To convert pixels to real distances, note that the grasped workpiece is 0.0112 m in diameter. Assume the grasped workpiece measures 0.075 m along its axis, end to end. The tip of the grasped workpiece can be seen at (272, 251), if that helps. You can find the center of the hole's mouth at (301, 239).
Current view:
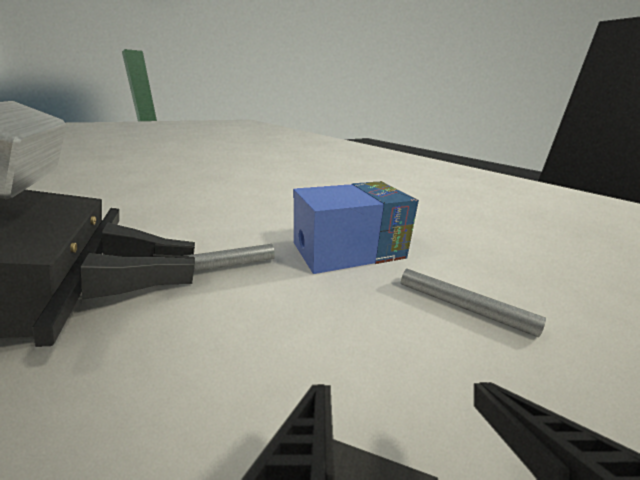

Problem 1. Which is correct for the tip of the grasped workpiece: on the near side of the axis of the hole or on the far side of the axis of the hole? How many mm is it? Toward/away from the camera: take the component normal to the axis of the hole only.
Can't tell exactly from this view: somewhere between 6 mm to the near side and 5 mm to the far side. A closer look or another angle would help.

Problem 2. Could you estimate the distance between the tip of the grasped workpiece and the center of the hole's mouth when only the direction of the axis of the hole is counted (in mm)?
21

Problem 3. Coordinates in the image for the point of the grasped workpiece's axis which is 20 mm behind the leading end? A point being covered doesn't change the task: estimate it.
(244, 255)

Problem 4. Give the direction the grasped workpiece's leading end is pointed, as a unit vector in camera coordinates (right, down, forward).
[0.93, -0.13, 0.34]

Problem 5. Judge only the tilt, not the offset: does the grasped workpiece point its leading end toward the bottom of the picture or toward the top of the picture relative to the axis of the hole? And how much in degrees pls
0°

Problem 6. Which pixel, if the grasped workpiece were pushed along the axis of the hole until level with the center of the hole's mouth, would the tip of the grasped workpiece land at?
(301, 247)

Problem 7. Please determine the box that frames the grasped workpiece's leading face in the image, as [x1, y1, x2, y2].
[271, 243, 274, 258]

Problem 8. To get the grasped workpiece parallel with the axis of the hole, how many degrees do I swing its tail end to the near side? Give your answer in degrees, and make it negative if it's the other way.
-1
